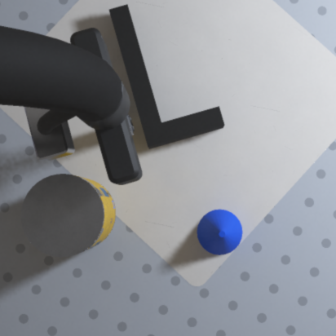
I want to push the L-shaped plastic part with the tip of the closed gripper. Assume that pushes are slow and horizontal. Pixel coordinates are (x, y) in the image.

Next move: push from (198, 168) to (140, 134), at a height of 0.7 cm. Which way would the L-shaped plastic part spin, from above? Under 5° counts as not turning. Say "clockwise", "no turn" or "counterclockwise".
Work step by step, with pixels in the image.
In the image, it goes mostly left.
The center of mass is at (154, 91).
The push's line passes below the center of mass.
Pushing left, below the center of mass, turns it clockwise.
Answer: clockwise
